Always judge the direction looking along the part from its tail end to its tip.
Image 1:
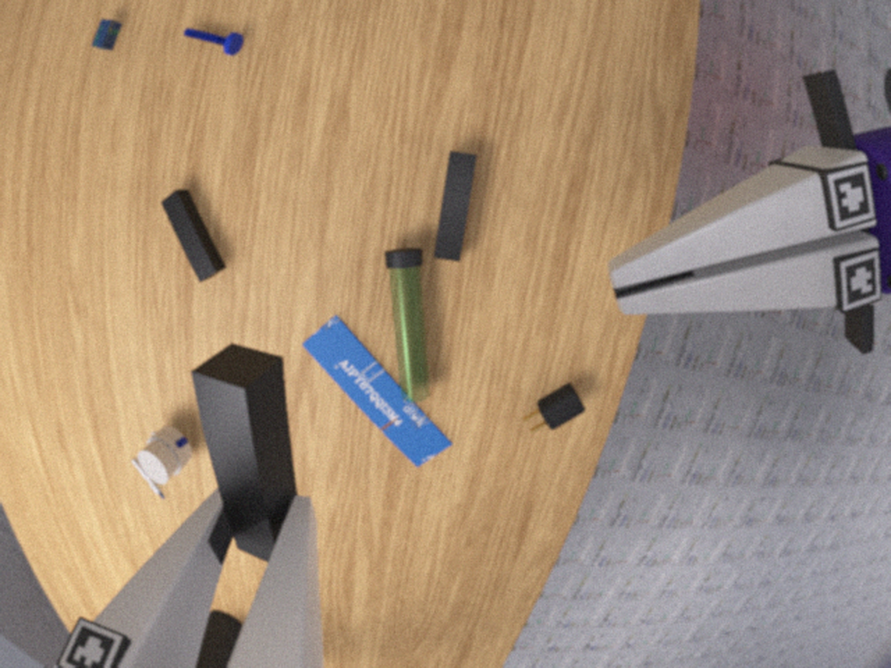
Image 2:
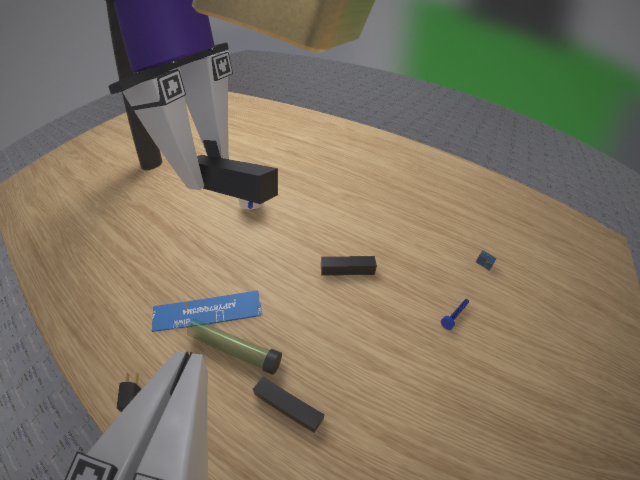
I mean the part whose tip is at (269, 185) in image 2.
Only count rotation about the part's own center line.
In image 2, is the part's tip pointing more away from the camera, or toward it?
Toward
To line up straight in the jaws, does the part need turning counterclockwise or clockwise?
Clockwise
